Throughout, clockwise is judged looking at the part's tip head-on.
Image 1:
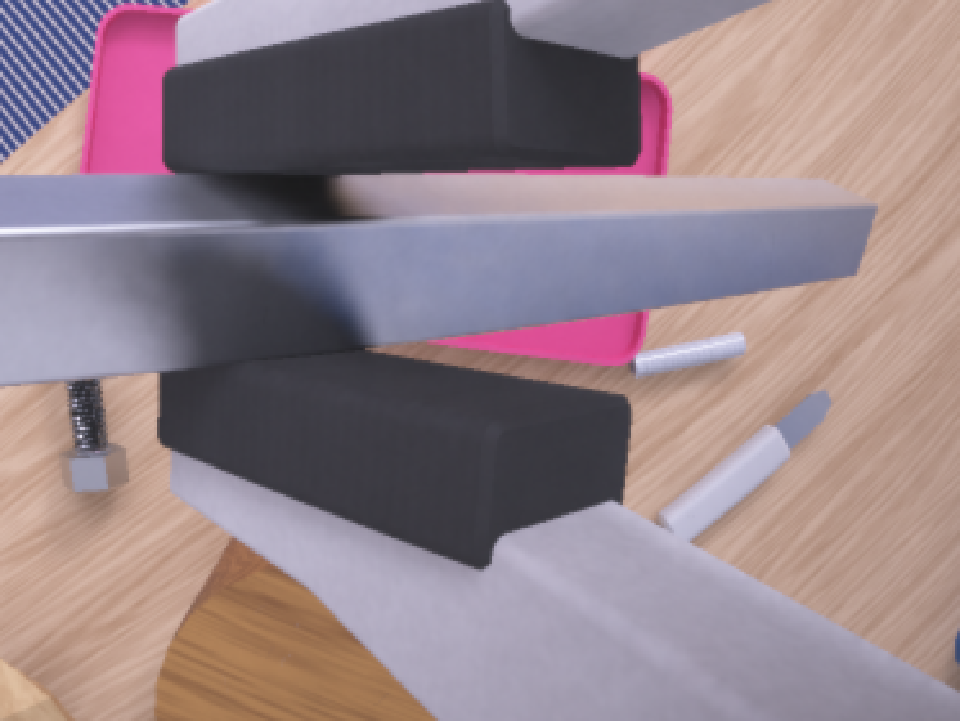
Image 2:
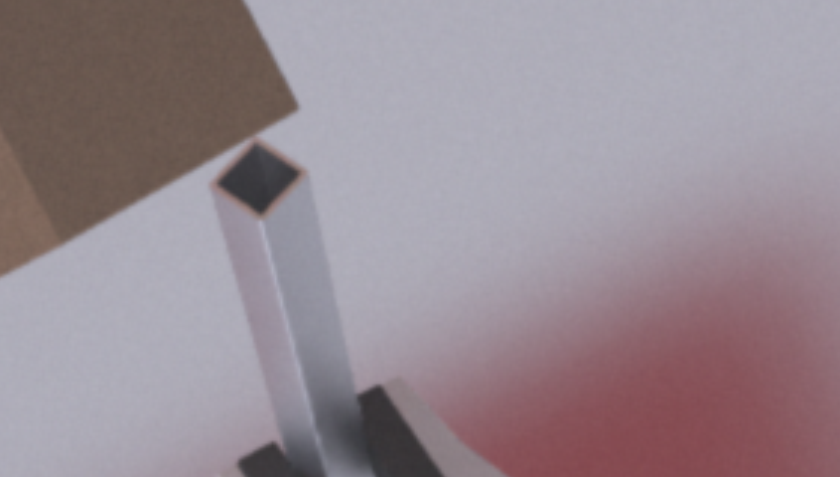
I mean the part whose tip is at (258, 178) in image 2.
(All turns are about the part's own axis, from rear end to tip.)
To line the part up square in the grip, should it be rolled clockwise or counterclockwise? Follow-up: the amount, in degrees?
clockwise, 20°
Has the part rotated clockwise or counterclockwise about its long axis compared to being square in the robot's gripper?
counterclockwise
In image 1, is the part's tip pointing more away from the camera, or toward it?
away
